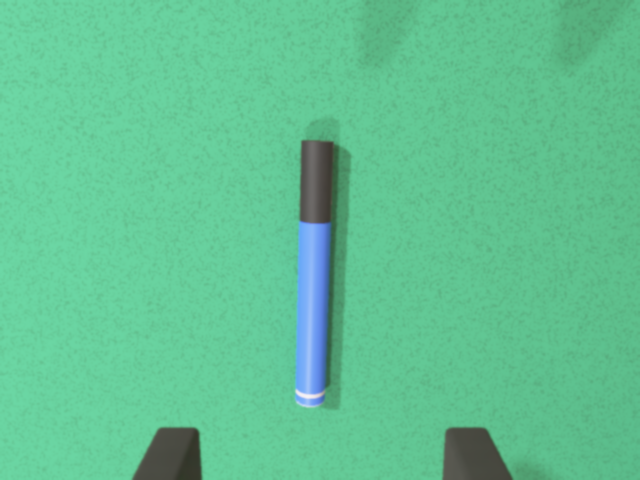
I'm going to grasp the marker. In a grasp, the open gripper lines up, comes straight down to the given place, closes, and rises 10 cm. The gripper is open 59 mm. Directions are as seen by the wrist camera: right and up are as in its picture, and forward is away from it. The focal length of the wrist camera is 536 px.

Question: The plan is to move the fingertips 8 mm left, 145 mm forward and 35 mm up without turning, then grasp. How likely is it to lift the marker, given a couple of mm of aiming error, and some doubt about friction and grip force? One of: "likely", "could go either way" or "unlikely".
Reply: could go either way
